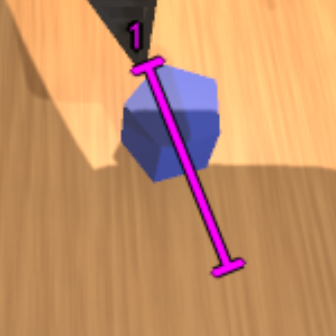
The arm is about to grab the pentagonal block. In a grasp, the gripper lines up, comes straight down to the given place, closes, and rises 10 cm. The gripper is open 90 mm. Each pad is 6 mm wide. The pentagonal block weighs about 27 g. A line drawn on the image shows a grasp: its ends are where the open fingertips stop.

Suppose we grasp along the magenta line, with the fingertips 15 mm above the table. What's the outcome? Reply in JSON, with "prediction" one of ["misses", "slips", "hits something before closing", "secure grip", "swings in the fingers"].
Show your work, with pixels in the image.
Open fingertips: (147, 65) and (228, 267)
Way in: clear.
The fingers overlap it by 18 mm from their tips.
Width at the pads: 35 mm
Once gripped, the pads press on it head-on.
Weight: about 27 g
Center of mass: (171, 124), 2 mm horizontally from the middle of where it's gripped
The pads can hold that.
Answer: {"prediction": "secure grip"}
